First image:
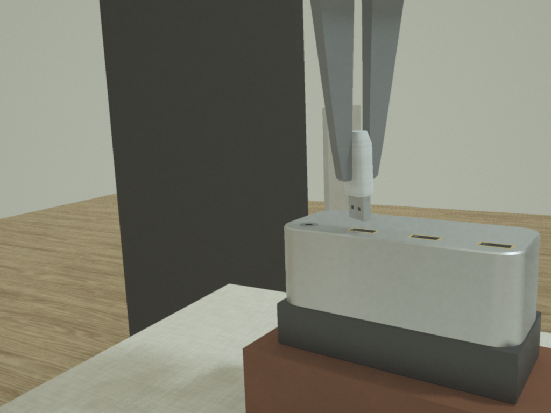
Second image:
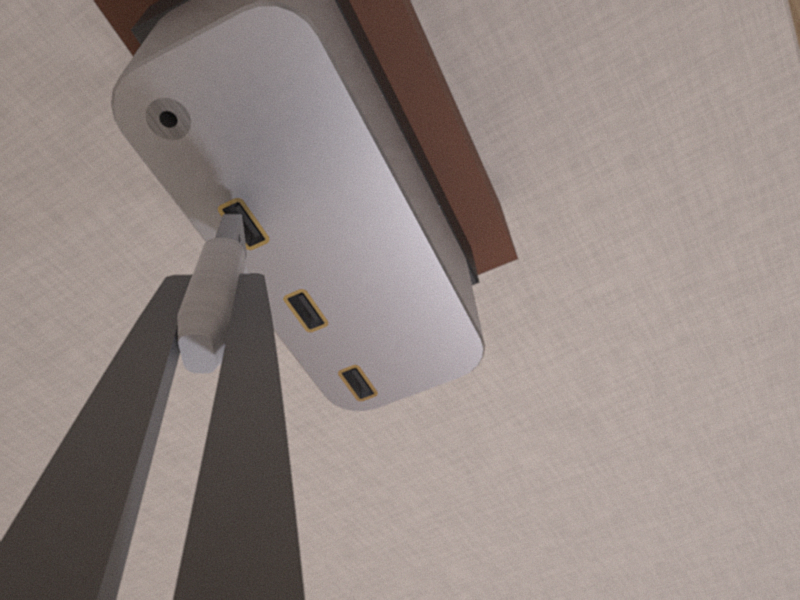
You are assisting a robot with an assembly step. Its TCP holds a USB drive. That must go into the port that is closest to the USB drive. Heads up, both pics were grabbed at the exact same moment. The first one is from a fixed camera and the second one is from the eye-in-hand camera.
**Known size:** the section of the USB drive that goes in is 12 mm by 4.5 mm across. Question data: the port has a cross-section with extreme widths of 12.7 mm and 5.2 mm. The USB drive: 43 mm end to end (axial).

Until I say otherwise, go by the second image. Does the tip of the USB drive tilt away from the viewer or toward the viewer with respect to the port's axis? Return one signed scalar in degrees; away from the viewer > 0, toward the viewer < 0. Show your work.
If it were straight, the USB drive would be seen about 33° from end-on
It's seen about 35° from end-on
Its back end leans 35 - 33 = 2° away from the viewer, so its tip points toward the viewer
=> -2
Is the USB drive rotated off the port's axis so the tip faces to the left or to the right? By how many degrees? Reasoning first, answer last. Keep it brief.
Tip at (235, 235)
30 mm back along its center line: (210, 313)
If it were straight, that would be at (216, 312)
The difference has a component of 5.6 px to the left
At about 4.92 px/mm, that's 5.6 / 4.92 = 1.1 mm
Its back end leans asin(1.1 / 30) = 2° that way, so its tip points to the right
=> 2° right
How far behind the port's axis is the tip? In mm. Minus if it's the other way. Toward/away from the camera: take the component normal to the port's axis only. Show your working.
The second image: tip at (235, 235), port at (244, 224)
The first image: tip at (359, 218), port at (363, 230)
Let g be the gap along the axis, d the offset away from the second image's camera, and s the offset to the right in the second image
s ≈ -1.5 mm
In the second image it looks 3.0 mm out along the axis: 0.54 g + 0.84 d + 0.01 s = 3.0
In the first image it looks 5.9 mm out along the axis: 0.97 g - 0.22 d + 0.08 s = 5.9
Solving: g = 6.1 mm, d = -0.3 mm
=> -0.3
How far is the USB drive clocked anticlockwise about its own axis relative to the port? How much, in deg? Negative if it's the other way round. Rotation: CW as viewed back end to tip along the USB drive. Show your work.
Across its tip, its midline runs from (226, 235) to (244, 235)
Matched to the port, that would run from (227, 238) to (243, 231)
So it's rolled about 26° clockwise
=> -26
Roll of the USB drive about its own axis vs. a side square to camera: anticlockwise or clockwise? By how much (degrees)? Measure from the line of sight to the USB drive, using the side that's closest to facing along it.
21° anticlockwise
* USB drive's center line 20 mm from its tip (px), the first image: (358, 178)
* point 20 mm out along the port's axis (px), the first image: (362, 190)
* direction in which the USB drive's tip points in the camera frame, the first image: [0.07, 0.97, 0.22]
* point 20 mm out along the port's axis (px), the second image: (233, 270)
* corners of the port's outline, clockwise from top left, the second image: (221, 209), (238, 200), (266, 239), (249, 247)
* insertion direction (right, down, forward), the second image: [-0.05, -0.61, 0.79]
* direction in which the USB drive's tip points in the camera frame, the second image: [-0.01, -0.62, 0.79]
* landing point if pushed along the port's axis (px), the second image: (238, 222)
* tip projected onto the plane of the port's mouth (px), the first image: (360, 230)
